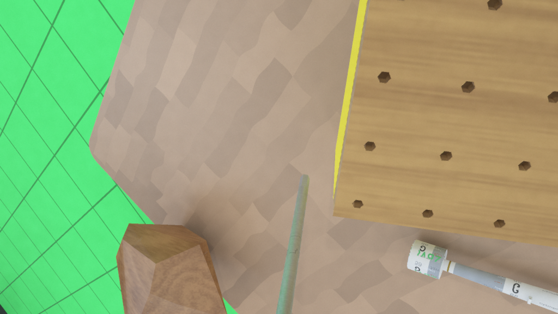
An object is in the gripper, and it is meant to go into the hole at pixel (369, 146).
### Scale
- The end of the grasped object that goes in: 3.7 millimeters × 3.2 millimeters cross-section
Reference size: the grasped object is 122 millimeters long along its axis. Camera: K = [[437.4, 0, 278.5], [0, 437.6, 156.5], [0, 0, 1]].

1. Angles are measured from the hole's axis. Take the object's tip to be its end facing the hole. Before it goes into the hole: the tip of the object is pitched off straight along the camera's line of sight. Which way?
Away from the lens

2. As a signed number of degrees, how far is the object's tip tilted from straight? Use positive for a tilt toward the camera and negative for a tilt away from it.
-7.1°

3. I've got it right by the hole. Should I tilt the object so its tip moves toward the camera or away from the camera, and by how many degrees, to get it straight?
Tip toward the camera, 7.1°

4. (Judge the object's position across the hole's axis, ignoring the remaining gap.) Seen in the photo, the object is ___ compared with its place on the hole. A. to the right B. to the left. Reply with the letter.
B

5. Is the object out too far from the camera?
Yes

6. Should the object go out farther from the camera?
No

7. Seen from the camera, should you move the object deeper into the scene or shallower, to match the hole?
Shallower
